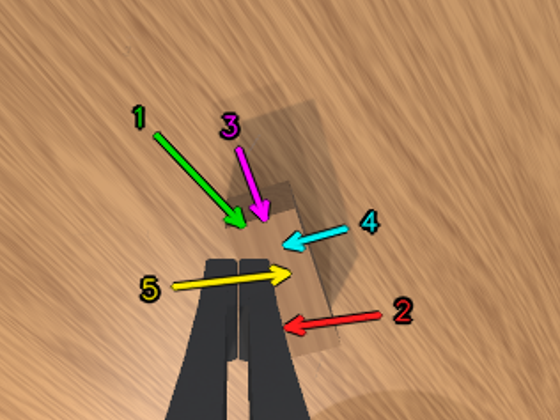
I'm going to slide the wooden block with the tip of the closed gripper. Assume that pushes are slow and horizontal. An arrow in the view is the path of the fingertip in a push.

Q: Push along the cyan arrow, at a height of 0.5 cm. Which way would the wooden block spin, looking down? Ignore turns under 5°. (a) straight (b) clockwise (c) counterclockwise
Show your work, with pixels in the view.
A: The push goes from [345, 228] to [286, 245].
In the view, it goes mostly left.
The center of mass is at [284, 273]. Projected to the push's height, it's at [283, 263].
The push's line passes above the center of mass.
Pushing left, above the center of mass, turns it counterclockwise.
Answer: c
